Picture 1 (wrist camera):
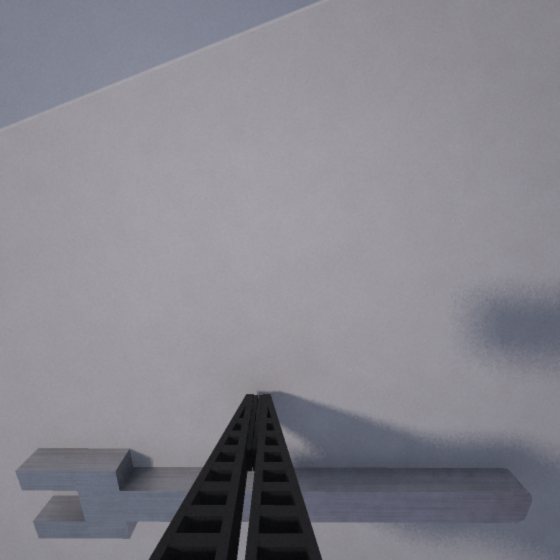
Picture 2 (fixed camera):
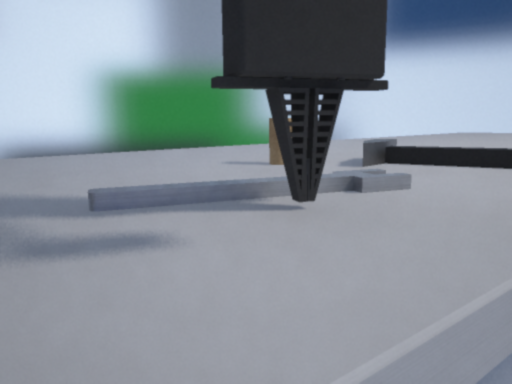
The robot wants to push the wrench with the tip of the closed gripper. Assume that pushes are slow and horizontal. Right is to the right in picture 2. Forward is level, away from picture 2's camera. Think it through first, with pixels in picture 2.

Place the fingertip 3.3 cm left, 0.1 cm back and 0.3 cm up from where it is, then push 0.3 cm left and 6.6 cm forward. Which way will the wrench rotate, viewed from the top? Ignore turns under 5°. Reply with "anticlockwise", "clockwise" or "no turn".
Center of mass: (274, 186)
Path: (251, 197) to (248, 182)
Looking along the push, its line passes 1.9 cm left of the center of mass.
Pushing on the left turns it clockwise.
Answer: clockwise
